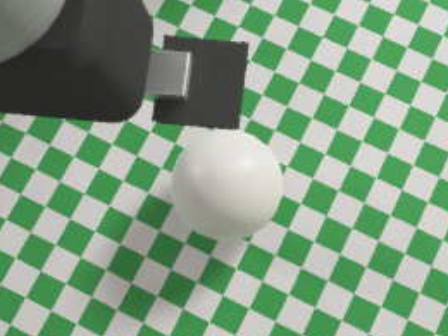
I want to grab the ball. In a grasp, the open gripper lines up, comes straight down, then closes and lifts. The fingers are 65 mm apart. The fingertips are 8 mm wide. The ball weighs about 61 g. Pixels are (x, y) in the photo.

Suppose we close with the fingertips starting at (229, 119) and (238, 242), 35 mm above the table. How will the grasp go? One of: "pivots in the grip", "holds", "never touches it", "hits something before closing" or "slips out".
holds
